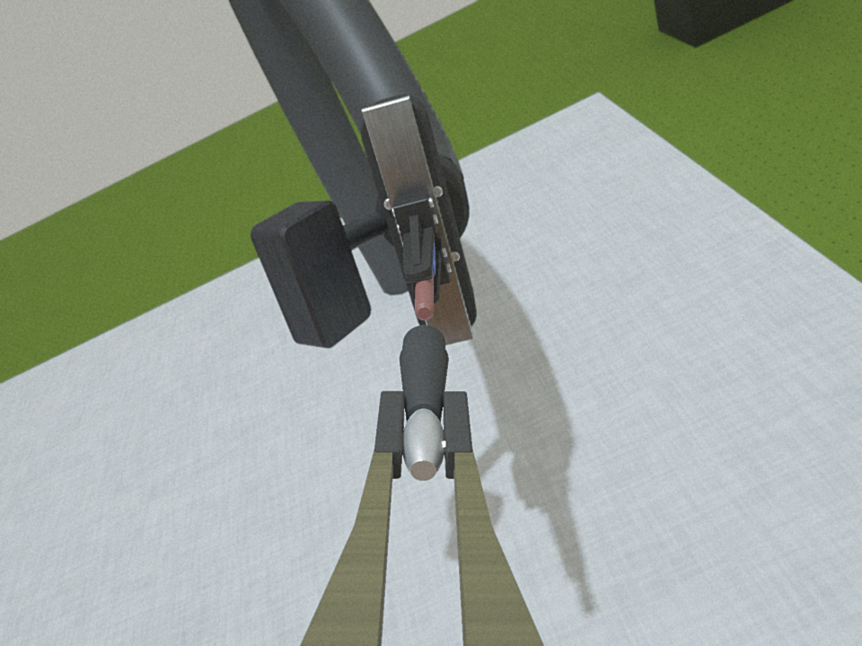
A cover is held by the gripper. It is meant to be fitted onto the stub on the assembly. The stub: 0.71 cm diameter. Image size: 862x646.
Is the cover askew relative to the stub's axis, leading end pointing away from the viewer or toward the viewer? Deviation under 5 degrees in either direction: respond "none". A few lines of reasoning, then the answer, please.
Leading end at x=424, y=343
50 mm back along its center line: x=423, y=435
If it were straight, that would be at x=423, y=435
The difference has a component of 0.0 px toward the viewer
At about 3.14 px/mm, that's 0.0 / 3.14 = 0.0 mm
Its back end leans asin(0.0 / 50) = 0° that way
Final answer: none
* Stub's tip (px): x=424, y=313
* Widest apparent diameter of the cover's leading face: 43 px
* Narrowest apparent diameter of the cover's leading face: 37 px
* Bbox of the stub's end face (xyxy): [418, 307, 430, 318]
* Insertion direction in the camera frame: [-0.01, -0.45, 0.89]
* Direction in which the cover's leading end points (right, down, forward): [-0.01, -0.45, 0.89]
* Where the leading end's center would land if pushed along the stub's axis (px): x=424, y=313
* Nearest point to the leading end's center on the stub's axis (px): x=424, y=343
